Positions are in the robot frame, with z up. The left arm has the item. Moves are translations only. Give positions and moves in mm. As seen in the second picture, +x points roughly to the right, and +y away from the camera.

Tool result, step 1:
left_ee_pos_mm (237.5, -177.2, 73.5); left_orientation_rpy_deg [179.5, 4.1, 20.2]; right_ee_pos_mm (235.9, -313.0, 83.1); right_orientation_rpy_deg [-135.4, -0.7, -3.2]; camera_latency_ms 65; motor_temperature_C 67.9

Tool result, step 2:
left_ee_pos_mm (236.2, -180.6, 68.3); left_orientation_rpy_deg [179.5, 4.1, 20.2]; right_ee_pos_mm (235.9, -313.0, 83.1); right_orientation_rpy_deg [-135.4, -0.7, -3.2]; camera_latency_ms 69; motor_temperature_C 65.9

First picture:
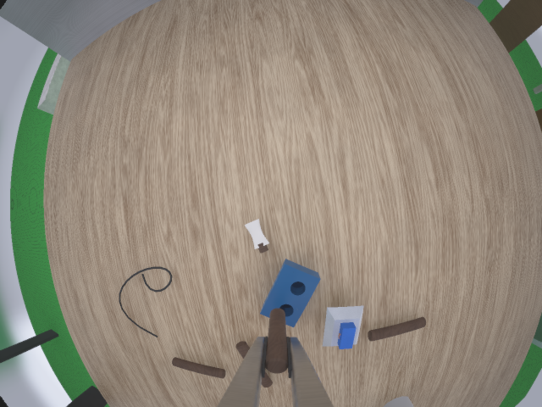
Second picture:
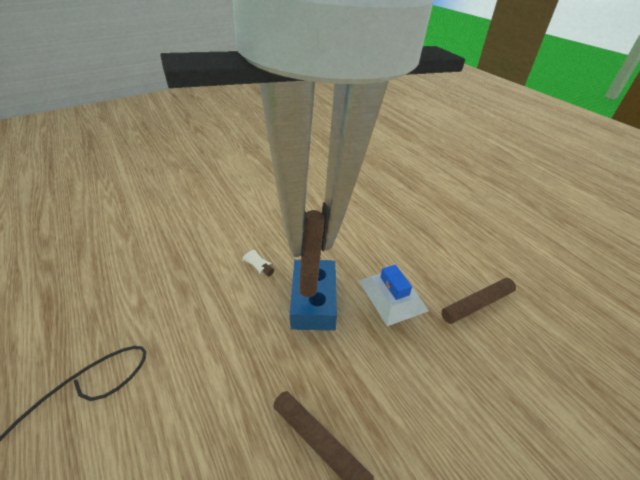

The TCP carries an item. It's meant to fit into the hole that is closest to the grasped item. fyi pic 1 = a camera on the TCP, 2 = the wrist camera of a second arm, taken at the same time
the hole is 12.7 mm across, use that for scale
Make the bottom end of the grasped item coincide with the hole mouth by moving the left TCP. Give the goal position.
(243.1, -179.9, 58.1)
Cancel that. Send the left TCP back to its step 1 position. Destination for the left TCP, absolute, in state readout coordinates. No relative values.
(237.5, -177.2, 73.5)
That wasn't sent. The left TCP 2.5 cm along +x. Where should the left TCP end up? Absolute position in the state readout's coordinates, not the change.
(261.2, -180.6, 68.3)
